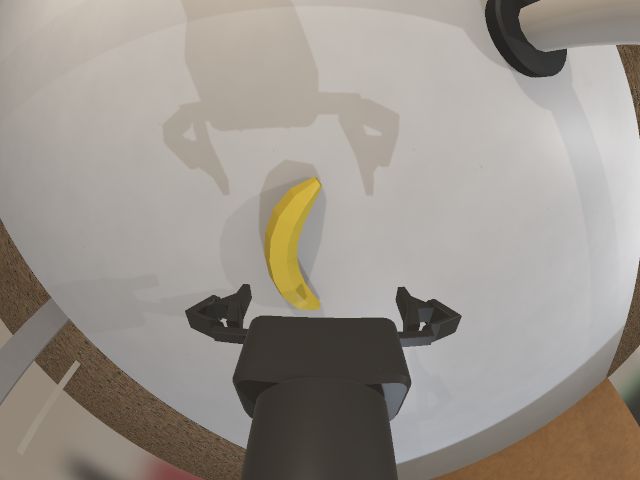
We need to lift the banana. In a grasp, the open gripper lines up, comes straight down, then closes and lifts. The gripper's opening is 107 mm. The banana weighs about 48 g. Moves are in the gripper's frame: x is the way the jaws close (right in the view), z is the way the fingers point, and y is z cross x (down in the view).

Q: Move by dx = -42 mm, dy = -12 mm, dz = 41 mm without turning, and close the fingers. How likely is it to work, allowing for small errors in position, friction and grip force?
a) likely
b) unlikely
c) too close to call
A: c

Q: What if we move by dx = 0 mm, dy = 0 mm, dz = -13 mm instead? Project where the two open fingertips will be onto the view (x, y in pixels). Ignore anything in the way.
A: (246, 302) and (400, 305)

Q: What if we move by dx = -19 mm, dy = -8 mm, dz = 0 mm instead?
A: (224, 280) and (372, 284)

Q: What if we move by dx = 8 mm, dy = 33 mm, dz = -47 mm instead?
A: (254, 370) and (413, 371)

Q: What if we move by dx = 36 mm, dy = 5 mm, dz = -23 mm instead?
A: (296, 320) and (449, 317)

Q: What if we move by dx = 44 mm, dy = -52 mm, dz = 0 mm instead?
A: (309, 226) and (465, 229)

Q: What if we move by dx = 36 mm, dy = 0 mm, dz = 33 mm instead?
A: (302, 269) and (426, 270)

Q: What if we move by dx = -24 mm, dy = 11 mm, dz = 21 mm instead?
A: (231, 285) and (360, 289)
